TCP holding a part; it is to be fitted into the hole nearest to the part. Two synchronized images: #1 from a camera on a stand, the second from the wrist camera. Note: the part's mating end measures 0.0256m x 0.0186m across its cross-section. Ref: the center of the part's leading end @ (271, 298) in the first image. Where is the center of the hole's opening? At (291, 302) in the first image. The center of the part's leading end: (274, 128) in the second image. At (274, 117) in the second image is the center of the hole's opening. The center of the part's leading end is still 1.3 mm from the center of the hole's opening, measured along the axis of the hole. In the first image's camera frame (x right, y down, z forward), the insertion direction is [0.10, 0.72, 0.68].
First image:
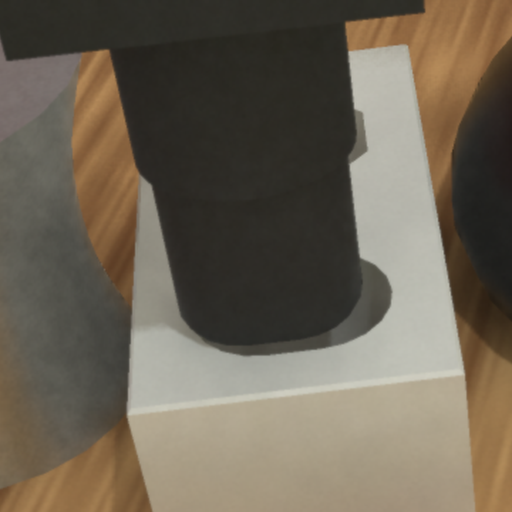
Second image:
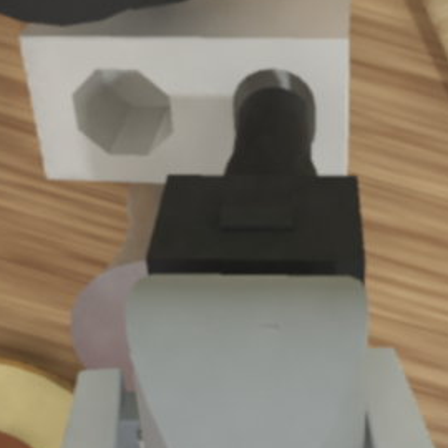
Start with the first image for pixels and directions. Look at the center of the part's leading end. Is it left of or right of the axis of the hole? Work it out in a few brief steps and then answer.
Tip at (271, 298), hole at (291, 302)
Gap along the axis ≈ 1.3 mm
Pushed straight in, it lands at (272, 305)
Its miss has a component of 19.2 px left
Scale that way ≈ 7.23 px/mm
Offset = 19.2 / 7.23 = 2.7 mm
Answer: Left
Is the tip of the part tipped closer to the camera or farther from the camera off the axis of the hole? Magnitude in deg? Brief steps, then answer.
Tip at (271, 298)
30 mm back along its center line: (241, 121)
If it were straight, that would be at (238, 113)
The difference has a component of 7.7 px closer to the camera
At about 4.33 px/mm, that's 7.7 / 4.33 = 1.8 mm
Its tail end leans asin(1.8 / 30) = 3° that way, so its tip points farther from the camera
Answer: Farther, 3°
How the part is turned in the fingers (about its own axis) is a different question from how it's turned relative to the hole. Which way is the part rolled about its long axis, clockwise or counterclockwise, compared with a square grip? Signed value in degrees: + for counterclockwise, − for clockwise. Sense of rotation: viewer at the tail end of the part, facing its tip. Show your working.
Across its tip, its midline runs from (184, 308) to (357, 288)
Square in the fingers, that would run from (184, 308) to (357, 288)
So it's rolled about 0°
Answer: 0
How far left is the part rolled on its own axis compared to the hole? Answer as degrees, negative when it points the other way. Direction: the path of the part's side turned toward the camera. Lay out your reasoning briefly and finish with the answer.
Across its tip, its midline runs from (184, 308) to (357, 288)
Matched to the hole, that would run from (184, 308) to (357, 288)
So it's rolled about 0°
Answer: 0
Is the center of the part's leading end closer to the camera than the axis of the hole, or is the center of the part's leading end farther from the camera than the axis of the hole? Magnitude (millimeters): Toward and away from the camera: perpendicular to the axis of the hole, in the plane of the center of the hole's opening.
0.0 mm
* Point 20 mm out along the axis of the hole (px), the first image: (271, 183)
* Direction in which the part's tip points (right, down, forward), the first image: [0.09, 0.68, 0.72]
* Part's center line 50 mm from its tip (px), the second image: (266, 256)
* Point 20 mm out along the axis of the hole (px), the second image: (266, 160)
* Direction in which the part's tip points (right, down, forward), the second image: [0.08, -0.47, 0.88]
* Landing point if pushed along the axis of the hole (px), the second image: (275, 125)
